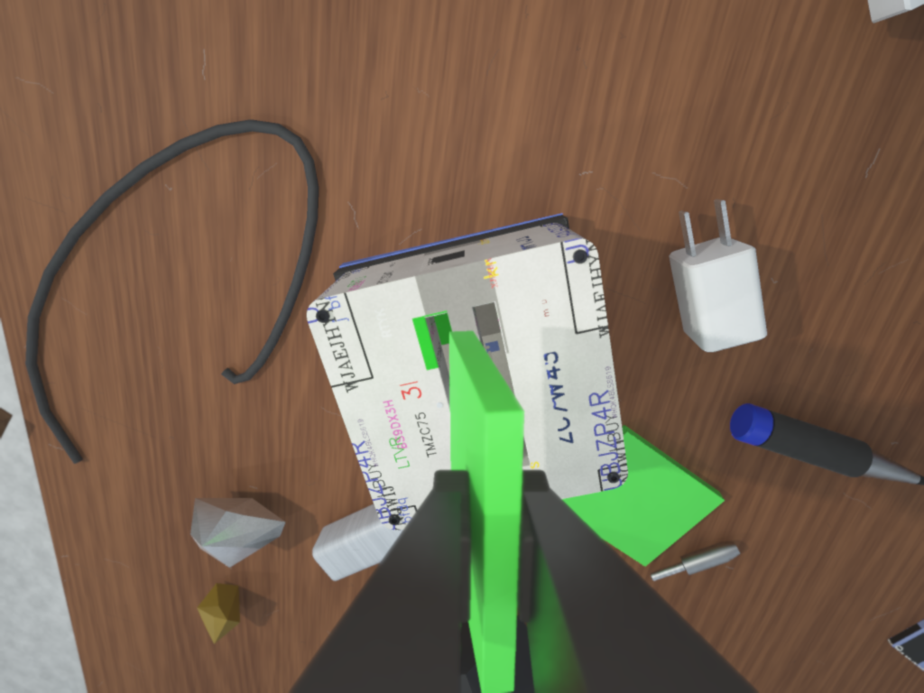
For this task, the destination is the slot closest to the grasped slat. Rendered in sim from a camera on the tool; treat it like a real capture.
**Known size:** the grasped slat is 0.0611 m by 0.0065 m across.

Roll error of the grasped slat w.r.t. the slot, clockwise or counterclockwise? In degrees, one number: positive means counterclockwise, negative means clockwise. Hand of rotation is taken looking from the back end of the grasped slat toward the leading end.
-13.5
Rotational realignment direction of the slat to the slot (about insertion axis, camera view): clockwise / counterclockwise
counterclockwise
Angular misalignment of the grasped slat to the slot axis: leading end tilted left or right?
Left
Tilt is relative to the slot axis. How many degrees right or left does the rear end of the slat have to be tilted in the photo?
7.9° left.
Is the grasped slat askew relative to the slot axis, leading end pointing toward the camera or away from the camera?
Away
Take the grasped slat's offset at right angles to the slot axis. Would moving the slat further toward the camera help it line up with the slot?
No
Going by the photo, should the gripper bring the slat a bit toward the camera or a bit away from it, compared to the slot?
A bit away from the camera, 2.4 mm.
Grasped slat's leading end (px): (461, 433)
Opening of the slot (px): (458, 400)
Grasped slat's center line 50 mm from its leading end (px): (497, 551)
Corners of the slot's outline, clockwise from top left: (425, 318), (447, 312), (488, 473), (468, 477)
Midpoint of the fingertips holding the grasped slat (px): (489, 505)
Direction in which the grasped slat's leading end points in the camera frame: [-0.14, -0.28, 0.95]
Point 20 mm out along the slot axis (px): (458, 431)
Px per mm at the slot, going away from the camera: 2.6
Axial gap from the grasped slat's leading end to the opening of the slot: 25.5 mm
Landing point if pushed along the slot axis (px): (461, 394)
